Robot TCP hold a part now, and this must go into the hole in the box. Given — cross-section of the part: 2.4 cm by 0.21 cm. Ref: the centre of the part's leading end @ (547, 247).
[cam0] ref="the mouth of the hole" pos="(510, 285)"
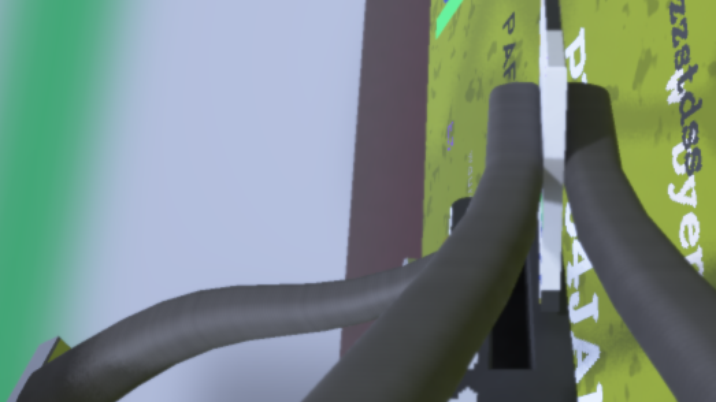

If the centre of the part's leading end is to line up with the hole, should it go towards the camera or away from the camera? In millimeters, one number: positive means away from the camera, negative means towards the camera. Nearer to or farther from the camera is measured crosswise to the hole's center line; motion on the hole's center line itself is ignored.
-5.3
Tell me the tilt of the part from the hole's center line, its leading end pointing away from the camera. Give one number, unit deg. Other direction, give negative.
-1
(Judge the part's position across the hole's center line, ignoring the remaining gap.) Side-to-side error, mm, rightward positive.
4.6 mm
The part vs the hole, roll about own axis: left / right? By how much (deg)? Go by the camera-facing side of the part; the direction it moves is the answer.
Left, 1°
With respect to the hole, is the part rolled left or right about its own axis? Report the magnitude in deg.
Left, 1°
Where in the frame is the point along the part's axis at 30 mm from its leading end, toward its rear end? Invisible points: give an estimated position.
(552, 33)
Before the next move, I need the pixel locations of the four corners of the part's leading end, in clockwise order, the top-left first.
(537, 191), (552, 192), (558, 313), (540, 312)
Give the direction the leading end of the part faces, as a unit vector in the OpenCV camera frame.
[0.02, 0.89, 0.46]
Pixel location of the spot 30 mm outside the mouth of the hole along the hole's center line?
(509, 72)
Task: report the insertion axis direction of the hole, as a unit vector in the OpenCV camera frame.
[0.02, 0.88, 0.47]
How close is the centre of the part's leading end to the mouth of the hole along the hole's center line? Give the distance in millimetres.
1.9 mm
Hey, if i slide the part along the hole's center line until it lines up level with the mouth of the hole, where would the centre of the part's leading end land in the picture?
(546, 258)
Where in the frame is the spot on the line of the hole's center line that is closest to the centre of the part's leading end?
(510, 273)
